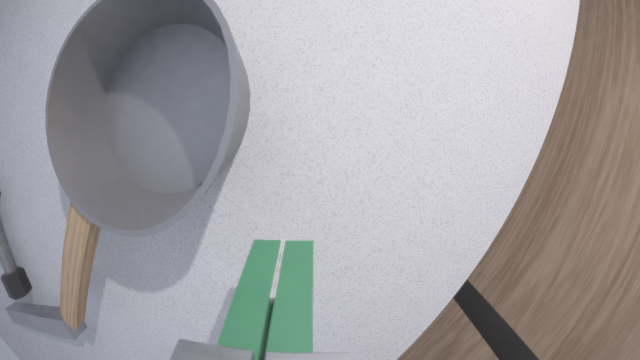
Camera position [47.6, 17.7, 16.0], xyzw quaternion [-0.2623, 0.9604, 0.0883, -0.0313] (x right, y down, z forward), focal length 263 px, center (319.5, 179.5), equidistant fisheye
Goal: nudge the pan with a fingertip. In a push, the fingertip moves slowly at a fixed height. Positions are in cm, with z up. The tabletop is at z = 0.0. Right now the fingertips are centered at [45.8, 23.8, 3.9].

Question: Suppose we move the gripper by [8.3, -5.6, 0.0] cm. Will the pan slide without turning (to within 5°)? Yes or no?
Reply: No
